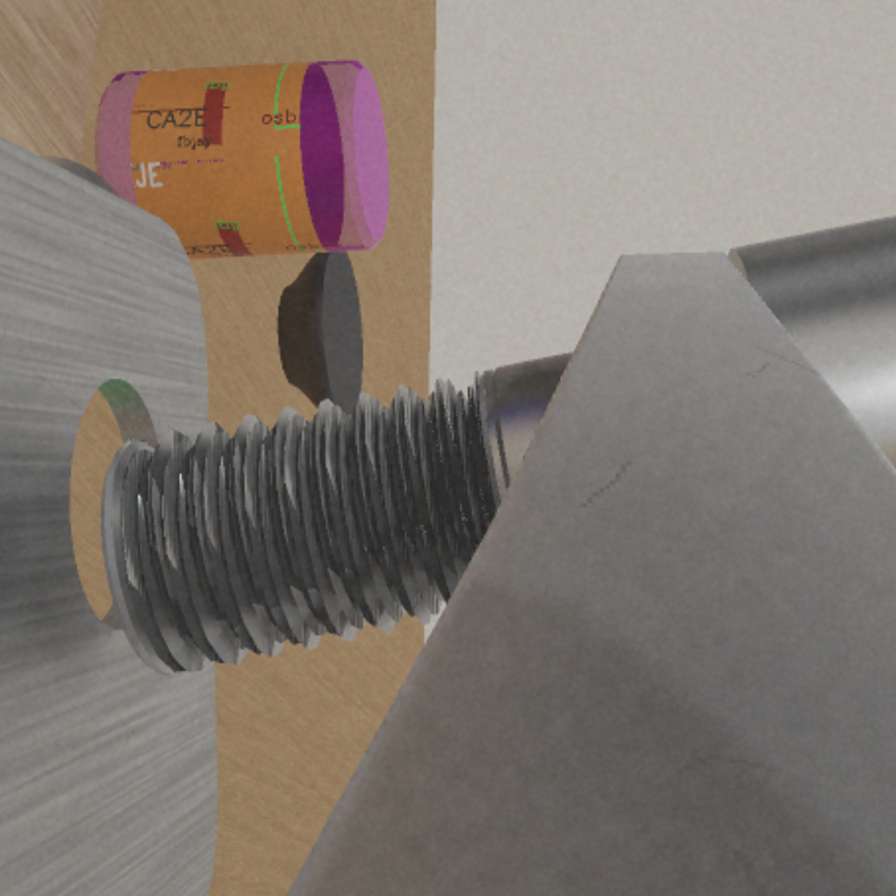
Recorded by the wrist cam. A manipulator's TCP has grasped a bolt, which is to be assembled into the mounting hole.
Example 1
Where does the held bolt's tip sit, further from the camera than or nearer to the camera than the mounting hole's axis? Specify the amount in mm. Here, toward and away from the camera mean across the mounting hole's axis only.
nearer, 2.8 mm
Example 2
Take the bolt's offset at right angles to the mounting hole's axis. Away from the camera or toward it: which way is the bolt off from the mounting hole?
toward
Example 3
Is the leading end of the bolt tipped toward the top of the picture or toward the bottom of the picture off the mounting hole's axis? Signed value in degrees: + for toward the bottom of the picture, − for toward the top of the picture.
8
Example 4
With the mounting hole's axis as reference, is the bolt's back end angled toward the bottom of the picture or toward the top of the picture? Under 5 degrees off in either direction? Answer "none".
up
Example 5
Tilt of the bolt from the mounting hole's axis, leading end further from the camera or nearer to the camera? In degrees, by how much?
nearer, 1 degree
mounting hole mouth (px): (121, 502)
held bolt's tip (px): (145, 558)
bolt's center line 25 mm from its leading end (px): (447, 496)
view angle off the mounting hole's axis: 69 degrees
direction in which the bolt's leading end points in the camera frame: [-0.98, 0.20, -0.04]
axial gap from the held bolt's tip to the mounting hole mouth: 3.0 mm
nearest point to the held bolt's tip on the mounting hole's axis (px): (156, 500)
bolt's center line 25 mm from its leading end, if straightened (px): (451, 542)
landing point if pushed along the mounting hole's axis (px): (108, 561)
